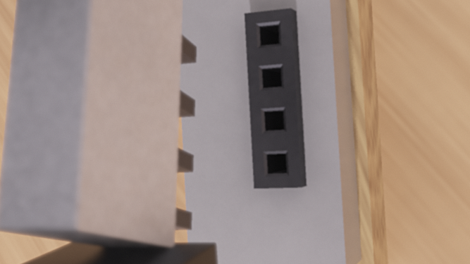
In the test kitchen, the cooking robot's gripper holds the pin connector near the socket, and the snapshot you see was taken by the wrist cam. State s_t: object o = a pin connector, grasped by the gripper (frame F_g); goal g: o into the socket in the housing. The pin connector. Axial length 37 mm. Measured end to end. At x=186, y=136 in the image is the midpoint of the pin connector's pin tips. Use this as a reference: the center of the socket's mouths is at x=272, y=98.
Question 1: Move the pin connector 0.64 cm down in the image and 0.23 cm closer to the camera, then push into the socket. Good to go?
Not yet. That move goes the wrong way. Tilt the pin connector's back end 12° down in the image, pivoting on its leading end. Shift the pin connector 0.64 cm up in the image and 0.23 cm closer to the camera. Then guide it straight in.

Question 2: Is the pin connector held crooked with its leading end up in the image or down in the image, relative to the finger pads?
down

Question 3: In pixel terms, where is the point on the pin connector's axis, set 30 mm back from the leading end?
x=82, y=80

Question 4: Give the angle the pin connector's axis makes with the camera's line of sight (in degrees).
25°

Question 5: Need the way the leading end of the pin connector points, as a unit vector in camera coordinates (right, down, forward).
[0.37, 0.24, 0.90]

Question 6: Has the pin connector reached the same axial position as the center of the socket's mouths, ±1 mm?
no

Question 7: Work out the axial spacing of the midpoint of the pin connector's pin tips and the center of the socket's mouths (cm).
3.68 cm

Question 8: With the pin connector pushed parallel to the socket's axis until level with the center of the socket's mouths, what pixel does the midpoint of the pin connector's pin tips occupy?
x=259, y=132
